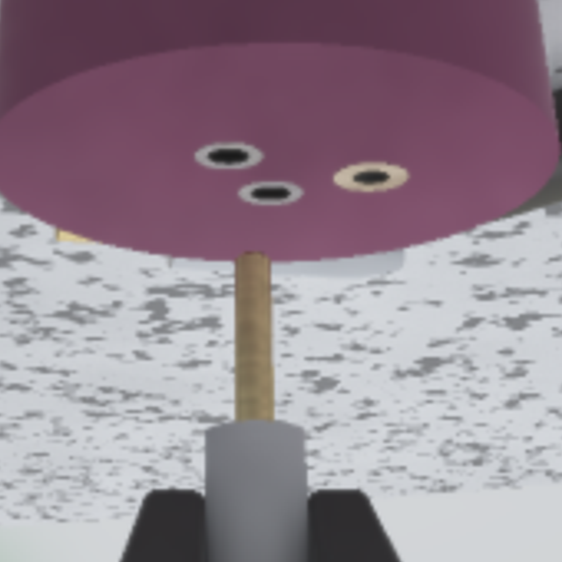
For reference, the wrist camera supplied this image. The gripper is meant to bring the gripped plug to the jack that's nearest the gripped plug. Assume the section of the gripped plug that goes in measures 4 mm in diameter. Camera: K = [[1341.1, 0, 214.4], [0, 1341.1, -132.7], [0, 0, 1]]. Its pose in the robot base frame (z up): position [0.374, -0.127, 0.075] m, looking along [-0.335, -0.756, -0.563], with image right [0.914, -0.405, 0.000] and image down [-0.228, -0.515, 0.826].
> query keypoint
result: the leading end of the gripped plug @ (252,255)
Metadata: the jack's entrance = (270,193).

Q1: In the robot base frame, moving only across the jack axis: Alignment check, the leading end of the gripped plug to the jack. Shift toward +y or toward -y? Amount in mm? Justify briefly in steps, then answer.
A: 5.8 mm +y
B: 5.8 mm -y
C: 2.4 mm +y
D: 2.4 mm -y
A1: Move to the right ≈ 2.1 mm, along [0.93, -0.37, 0.00]
Move away from the viewer ≈ 1.7 mm, along [-0.37, -0.93, 0.00]
y: 2.1 × -0.37 + 1.7 × -0.93 = -2.4 mm
So: D
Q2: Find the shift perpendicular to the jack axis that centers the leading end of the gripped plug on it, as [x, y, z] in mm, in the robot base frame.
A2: [1.4, -2.4, 0.0]
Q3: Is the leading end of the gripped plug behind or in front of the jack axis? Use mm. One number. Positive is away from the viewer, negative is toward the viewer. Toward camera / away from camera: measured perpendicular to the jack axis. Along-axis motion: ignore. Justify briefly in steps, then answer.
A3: Leading end at (252,255), jack at (270,193)
Gap along the axis ≈ 7.6 mm
Pushed straight in, it lands at (251,187)
Its miss has a component of 5.4 px toward the viewer
Scale that way ≈ 3.24 px/mm
Offset = 5.4 / 3.24 = 1.7 mm
So: -1.7
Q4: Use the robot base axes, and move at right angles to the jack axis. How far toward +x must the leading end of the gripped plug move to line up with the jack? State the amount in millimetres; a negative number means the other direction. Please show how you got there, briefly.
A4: Move to the right ≈ 2.1 mm, along [0.93, -0.37, 0.00]
Move away from the viewer ≈ 1.7 mm, along [-0.37, -0.93, 0.00]
x: 2.1 × 0.93 + 1.7 × -0.37 = 1.3 mm
So: 1.3
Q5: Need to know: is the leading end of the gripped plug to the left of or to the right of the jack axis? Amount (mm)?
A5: 2.1 mm left
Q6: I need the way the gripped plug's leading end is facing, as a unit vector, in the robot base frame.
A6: [0.00, 0.00, -1.00]
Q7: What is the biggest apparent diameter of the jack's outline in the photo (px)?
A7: 41
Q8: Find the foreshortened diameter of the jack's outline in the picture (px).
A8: 15
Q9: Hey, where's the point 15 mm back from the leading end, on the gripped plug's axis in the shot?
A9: (254,400)
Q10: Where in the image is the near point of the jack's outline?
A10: (270,185)
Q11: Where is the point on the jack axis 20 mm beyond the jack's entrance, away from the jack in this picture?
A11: (275,377)
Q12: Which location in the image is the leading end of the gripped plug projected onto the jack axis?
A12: (272,260)
